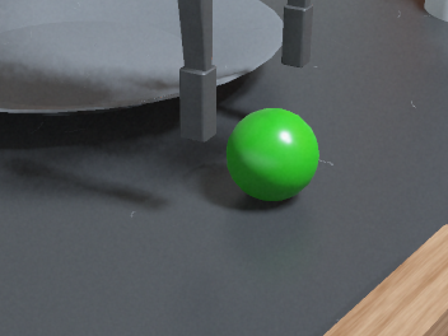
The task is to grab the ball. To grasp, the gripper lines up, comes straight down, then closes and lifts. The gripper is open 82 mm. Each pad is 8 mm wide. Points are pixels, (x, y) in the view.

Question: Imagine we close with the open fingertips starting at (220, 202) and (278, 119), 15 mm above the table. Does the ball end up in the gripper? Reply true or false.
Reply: true
